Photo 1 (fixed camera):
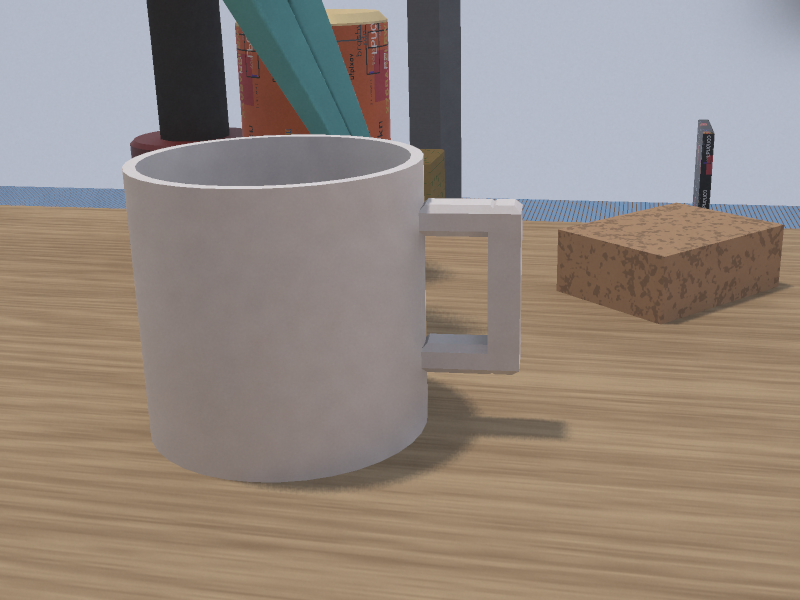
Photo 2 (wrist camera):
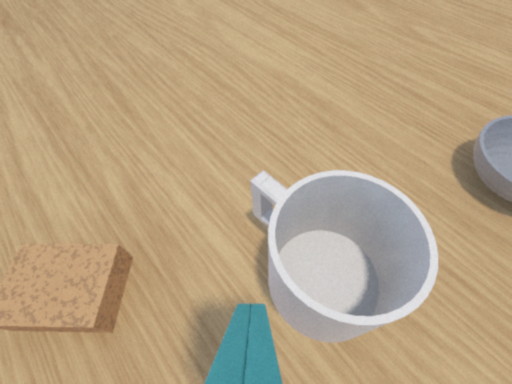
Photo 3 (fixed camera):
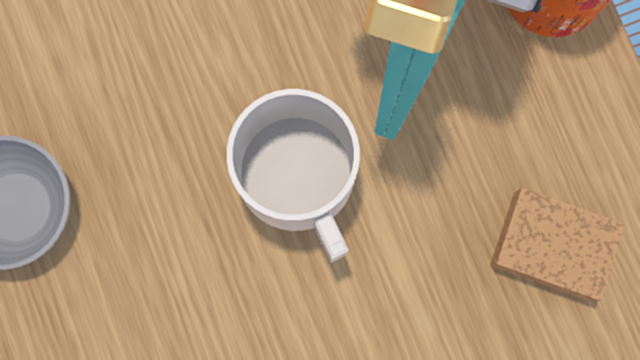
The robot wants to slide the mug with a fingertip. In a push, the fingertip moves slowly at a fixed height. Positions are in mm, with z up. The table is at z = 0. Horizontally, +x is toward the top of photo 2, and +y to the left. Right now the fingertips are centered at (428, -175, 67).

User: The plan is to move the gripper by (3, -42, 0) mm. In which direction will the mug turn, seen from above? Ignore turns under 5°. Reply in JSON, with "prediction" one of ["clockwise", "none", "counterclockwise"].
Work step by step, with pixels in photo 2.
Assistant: The push goes from (251, 309) to (336, 301).
In photo 2, it goes mostly right.
The center of mass is at (325, 259). Projected to the push's height, it's at (335, 238).
The push's line passes below the center of mass.
Pushing right, below the center of mass, turns it counterclockwise.
Answer: {"prediction": "counterclockwise"}

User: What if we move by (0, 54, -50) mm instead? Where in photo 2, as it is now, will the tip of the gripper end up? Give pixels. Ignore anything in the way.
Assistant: (172, 324)
